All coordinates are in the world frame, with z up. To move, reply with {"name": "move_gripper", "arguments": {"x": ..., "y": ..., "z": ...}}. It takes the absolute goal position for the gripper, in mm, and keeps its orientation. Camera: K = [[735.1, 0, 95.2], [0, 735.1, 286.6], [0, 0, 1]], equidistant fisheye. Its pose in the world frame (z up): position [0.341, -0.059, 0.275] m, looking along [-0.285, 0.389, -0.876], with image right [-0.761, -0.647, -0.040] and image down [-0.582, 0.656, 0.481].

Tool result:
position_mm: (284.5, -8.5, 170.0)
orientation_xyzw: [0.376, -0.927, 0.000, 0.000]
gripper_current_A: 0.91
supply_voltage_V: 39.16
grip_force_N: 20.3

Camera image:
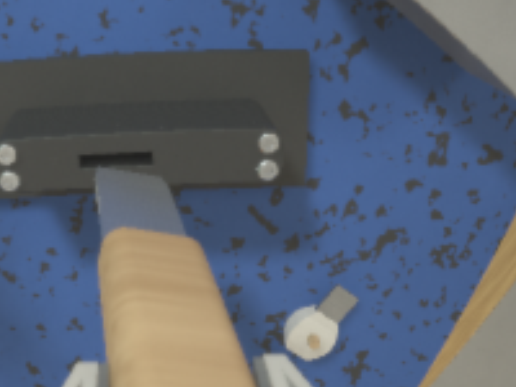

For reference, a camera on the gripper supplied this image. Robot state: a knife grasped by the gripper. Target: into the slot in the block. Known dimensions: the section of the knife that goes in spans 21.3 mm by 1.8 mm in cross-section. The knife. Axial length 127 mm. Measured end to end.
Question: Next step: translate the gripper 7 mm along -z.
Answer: {"name": "move_gripper", "arguments": {"x": 284.5, "y": -8.5, "z": 163.0}}
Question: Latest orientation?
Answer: [0.376, -0.927, 0.000, 0.000]
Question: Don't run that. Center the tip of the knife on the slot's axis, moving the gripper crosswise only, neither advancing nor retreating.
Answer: {"name": "move_gripper", "arguments": {"x": 285.5, "y": -3.3, "z": 170.0}}
